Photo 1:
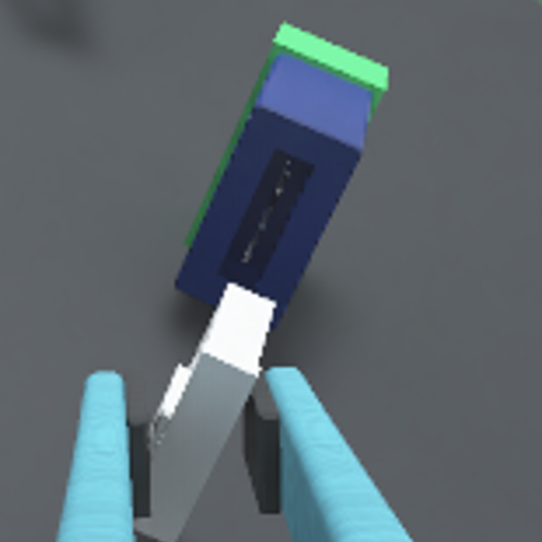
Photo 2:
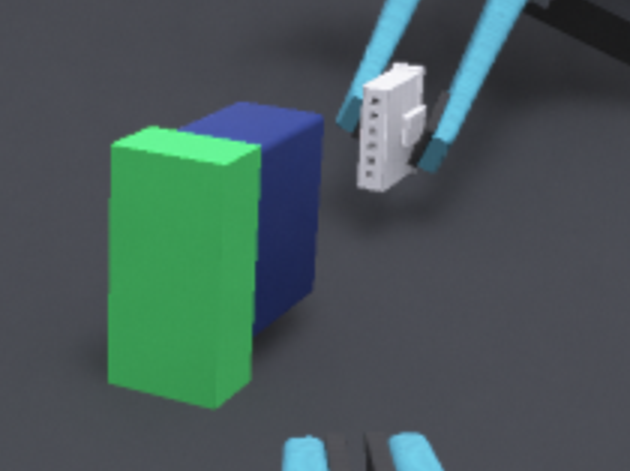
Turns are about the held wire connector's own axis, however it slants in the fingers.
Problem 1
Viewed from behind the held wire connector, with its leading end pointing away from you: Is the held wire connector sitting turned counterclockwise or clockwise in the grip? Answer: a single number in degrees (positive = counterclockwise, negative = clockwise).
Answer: -23.0
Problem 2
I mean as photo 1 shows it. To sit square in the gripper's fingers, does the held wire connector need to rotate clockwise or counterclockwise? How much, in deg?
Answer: 23.0° counterclockwise
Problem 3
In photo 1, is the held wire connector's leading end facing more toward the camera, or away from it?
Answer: away
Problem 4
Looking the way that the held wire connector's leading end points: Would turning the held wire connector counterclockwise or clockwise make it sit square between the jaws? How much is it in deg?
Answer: 23.0° counterclockwise
